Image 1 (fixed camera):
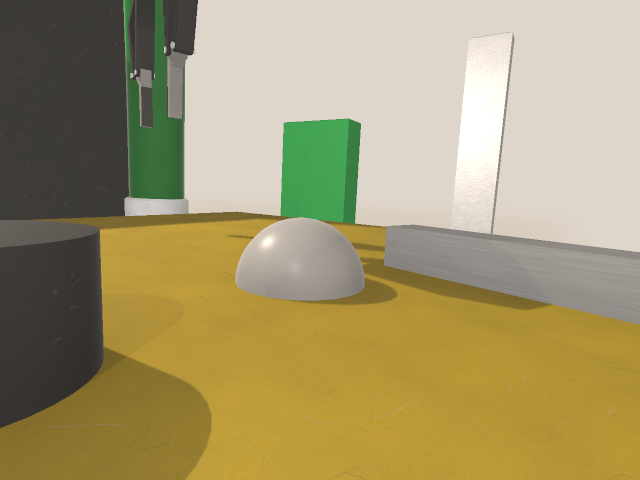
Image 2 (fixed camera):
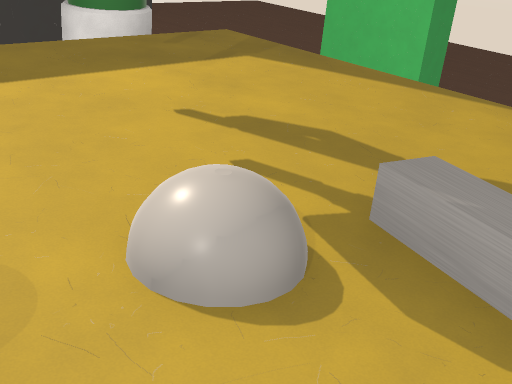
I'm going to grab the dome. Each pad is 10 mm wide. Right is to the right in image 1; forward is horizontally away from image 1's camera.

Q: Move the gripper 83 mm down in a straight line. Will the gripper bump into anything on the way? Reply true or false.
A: false
